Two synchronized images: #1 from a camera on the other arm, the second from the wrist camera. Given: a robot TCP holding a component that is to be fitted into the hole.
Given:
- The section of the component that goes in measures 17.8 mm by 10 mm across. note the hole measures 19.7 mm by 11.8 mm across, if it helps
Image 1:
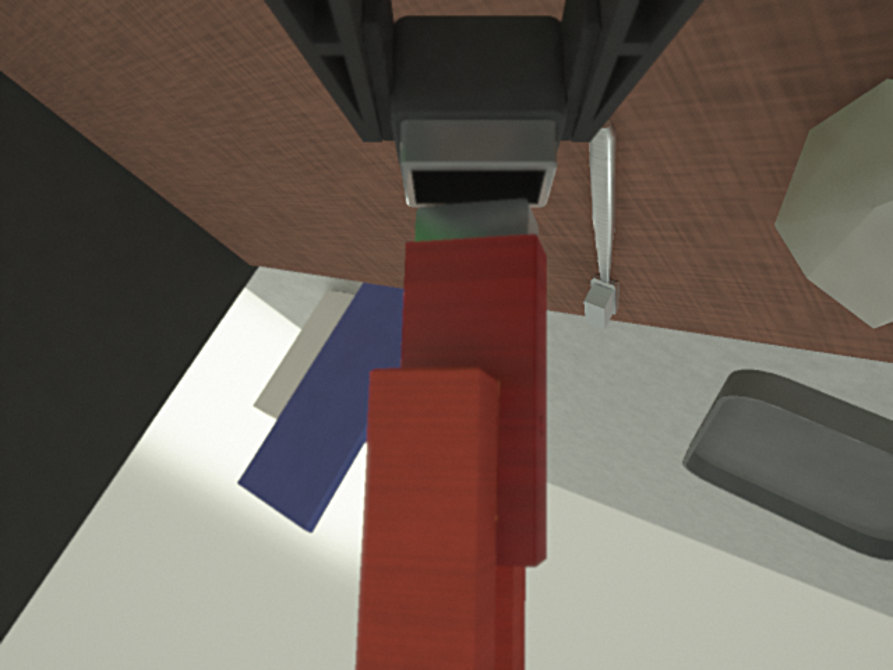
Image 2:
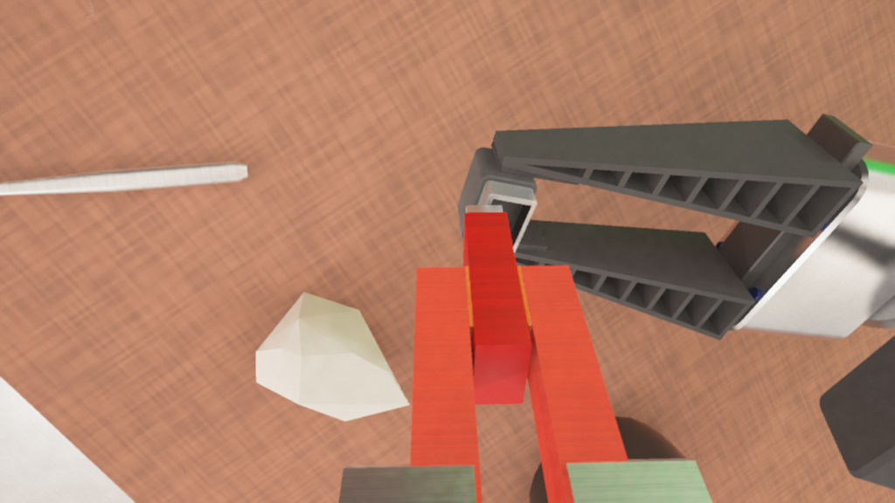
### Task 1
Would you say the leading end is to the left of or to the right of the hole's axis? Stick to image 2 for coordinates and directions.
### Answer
Left

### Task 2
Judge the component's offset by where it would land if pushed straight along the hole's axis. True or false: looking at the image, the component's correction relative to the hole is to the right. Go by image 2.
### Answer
True

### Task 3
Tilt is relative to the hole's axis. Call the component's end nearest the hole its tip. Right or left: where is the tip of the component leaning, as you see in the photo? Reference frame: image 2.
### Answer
right

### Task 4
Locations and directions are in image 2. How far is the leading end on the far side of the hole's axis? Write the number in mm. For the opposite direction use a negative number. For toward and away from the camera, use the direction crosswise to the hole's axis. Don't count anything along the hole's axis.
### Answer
-3

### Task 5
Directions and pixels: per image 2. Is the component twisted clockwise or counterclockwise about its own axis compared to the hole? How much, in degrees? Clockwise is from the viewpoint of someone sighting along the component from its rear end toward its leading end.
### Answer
14.5 degrees counterclockwise

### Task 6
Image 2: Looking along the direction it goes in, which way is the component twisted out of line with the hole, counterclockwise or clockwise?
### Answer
It's twisted 14.5° counterclockwise out of line.

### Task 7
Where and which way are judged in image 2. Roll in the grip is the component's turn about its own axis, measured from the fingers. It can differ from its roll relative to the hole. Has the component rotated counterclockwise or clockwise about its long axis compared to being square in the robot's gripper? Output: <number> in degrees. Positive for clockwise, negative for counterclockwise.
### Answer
0.0

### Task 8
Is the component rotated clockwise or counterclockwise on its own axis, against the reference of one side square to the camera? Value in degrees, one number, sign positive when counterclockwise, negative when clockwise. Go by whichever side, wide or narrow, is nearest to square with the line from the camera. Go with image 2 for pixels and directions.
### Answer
-8.1

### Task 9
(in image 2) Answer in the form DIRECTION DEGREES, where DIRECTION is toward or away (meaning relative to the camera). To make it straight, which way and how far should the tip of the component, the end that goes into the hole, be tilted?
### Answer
toward 2.6

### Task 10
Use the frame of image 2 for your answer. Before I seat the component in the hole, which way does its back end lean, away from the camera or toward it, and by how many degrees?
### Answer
Toward the camera, by 2.6 degrees.

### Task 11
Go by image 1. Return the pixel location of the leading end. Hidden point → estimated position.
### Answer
(478, 213)

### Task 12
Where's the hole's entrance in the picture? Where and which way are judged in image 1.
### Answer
(477, 188)

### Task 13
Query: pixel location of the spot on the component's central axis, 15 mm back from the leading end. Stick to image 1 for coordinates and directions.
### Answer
(476, 304)

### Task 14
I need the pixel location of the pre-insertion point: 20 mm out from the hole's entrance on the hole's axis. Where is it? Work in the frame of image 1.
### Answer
(478, 314)

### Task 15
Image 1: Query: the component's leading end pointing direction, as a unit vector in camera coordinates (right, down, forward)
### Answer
[0.02, -0.98, 0.19]

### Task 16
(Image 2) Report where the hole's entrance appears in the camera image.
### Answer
(501, 228)

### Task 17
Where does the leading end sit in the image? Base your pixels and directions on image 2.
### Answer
(482, 229)

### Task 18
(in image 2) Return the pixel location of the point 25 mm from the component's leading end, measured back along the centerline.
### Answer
(489, 287)

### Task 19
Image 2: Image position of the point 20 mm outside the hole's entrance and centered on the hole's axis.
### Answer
(512, 275)

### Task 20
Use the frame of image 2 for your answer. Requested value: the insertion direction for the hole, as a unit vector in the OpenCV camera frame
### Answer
[-0.07, -0.66, 0.75]

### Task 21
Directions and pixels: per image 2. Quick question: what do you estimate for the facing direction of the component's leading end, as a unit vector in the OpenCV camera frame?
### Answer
[-0.02, -0.63, 0.77]

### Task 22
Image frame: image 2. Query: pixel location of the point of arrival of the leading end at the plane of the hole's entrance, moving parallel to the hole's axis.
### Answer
(481, 225)

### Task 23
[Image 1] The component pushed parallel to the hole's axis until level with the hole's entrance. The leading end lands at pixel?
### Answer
(478, 205)
